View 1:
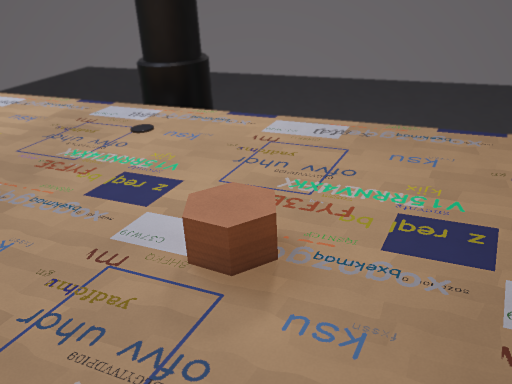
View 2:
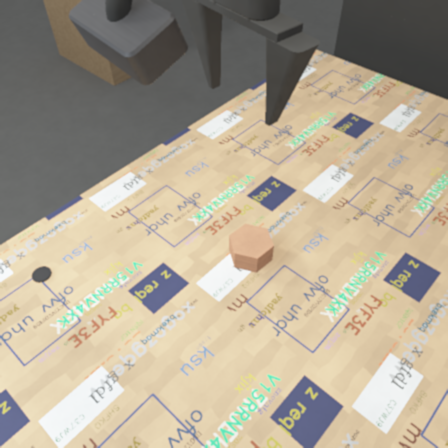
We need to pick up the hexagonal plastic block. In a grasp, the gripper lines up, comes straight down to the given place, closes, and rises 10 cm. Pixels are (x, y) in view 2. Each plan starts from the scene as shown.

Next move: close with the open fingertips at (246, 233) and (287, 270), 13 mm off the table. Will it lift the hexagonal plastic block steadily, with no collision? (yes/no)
no

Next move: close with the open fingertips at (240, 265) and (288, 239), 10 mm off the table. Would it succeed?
No

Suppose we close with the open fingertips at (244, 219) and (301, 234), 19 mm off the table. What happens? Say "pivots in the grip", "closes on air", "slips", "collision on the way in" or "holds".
closes on air

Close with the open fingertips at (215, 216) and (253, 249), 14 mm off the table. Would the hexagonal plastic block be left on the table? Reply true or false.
true

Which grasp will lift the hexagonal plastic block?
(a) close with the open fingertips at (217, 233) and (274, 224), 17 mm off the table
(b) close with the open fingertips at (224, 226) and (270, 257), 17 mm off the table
(b)

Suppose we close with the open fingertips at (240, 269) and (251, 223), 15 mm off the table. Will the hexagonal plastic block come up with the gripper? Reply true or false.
true

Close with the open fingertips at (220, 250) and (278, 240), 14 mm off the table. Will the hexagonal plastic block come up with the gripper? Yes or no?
Yes

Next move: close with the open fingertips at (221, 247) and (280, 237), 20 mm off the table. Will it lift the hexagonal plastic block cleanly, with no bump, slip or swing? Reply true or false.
true

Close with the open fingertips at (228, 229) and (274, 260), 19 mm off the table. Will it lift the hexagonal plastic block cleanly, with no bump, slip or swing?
Yes

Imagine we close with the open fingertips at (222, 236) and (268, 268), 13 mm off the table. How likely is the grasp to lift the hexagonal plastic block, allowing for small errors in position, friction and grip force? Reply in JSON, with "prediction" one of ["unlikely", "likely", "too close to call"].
{"prediction": "likely"}
